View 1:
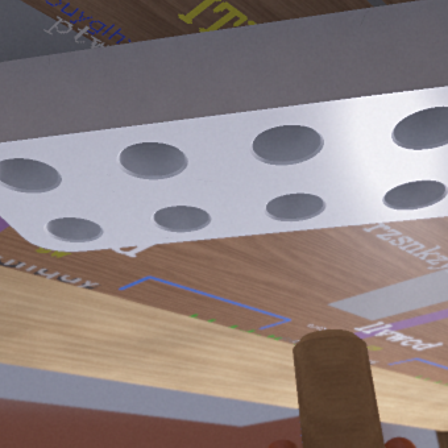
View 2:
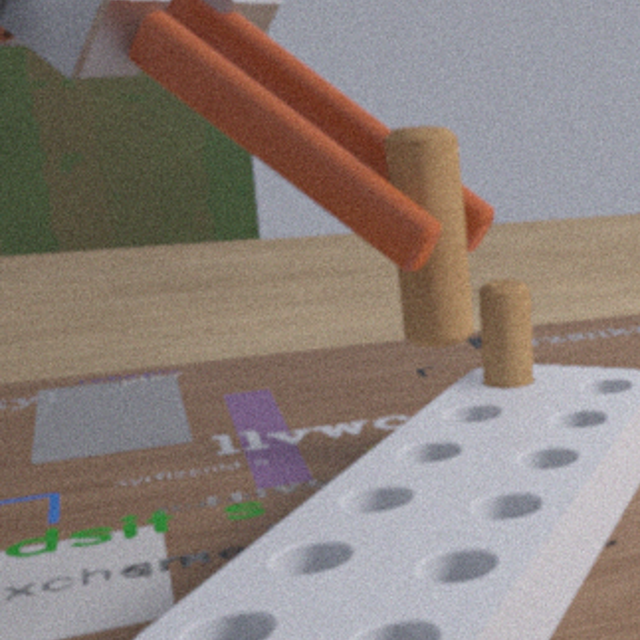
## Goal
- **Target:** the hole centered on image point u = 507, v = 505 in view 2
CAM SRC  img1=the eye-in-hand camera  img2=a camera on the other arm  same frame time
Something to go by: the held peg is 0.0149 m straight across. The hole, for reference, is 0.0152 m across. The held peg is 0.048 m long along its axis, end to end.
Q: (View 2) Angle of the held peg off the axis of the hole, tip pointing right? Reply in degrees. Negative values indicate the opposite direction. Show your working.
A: Tip at [440, 341]
30 mm back along its center line: [427, 209]
If it were straight, that would be at [432, 210]
The difference has a component of 4.5 px left
At about 4.82 px/mm, that's 4.5 / 4.82 = 0.9 mm
Its rear end leans asin(0.9 / 30) = 2° that way, so its tip points right
Final answer: 2
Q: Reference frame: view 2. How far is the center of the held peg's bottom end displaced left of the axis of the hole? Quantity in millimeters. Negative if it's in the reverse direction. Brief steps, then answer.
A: Tip at [440, 341], hole at [507, 505]
Gap along the axis ≈ 37.6 mm
Pushed straight in, it lands at [448, 495]
Its miss has a component of 57.7 px left
Scale that way ≈ 4.52 px/mm
Offset = 57.7 / 4.52 = 12.8 mm
Final answer: 12.8
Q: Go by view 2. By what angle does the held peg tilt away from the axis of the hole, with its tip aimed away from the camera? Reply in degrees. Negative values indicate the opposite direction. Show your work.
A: If it were straight, the held peg would be seen about 75° from end-on
It's seen about 76° from end-on
Its rear end leans 76 - 75 = 1° away from the camera, so its tip points toward the camera
Final answer: -1
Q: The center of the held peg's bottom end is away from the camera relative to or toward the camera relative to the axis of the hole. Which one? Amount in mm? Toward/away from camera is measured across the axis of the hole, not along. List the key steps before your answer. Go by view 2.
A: View 2: tip at [440, 341], hole at [507, 505]
View 1: tip at [327, 337], hole at [294, 208]
Let g be the gap along the axis, d the offset away from view 2's camera, and s the offset to the right in view 2
s ≈ -12.8 mm
In view 2 it looks 37.9 mm out along the axis: 0.92 g + 0.39 d + 0.01 s = 37.9
In view 1 it looks 3.5 mm across the axis (right is positive): 0.93 d + 0.36 s = 3.5
Solving: g = 37.6 mm, d = 8.7 mm
Final answer: away, 8.7 mm
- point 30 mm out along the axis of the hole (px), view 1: [308, 322]
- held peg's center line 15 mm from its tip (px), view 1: [339, 417]
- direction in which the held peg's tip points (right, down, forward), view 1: [-0.02, -0.80, 0.59]
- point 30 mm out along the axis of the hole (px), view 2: [501, 381]
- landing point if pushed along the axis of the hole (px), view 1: [306, 178]
